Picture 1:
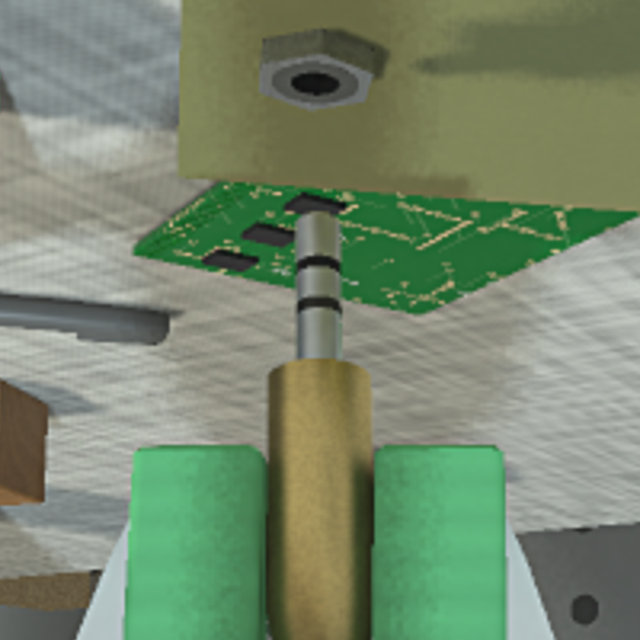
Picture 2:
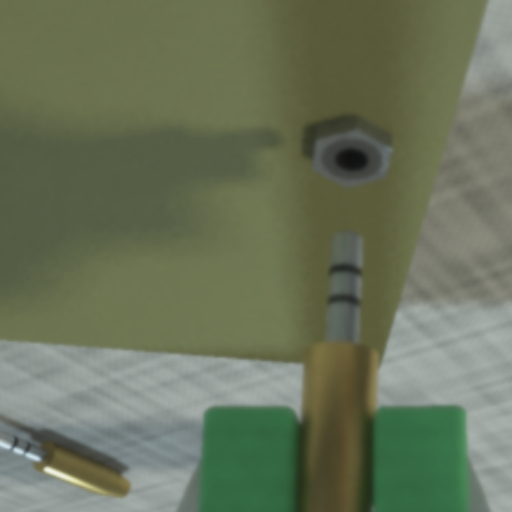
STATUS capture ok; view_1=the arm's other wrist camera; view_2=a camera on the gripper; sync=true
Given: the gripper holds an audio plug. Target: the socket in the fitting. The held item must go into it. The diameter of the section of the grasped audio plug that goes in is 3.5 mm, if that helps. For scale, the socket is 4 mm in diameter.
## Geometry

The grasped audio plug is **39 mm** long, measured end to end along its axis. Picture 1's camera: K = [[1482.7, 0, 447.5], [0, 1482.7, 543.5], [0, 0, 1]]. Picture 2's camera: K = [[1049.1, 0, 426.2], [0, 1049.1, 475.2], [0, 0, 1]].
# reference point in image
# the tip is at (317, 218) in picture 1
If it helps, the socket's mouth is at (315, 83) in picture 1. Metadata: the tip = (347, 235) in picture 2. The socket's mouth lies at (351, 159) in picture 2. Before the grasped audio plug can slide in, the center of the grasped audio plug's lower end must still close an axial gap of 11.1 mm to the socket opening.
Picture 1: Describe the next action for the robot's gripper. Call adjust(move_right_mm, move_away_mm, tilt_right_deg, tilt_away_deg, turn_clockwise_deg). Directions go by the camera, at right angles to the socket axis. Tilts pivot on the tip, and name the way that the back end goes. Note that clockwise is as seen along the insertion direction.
adjust(-0.4, -0.7, -1, 9, 0)

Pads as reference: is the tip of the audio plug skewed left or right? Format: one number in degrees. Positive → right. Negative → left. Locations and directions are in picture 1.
-2

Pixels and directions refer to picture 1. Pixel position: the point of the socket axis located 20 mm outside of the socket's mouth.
(311, 324)

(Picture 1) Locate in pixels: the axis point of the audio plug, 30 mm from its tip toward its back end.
(321, 581)

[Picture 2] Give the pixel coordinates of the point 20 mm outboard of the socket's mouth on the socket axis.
(349, 308)

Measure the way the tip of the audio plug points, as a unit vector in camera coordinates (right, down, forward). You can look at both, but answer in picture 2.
[0.02, -0.97, 0.25]

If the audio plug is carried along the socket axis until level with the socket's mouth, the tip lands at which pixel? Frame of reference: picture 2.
(348, 155)

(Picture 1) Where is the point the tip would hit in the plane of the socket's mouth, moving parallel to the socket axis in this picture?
(320, 87)
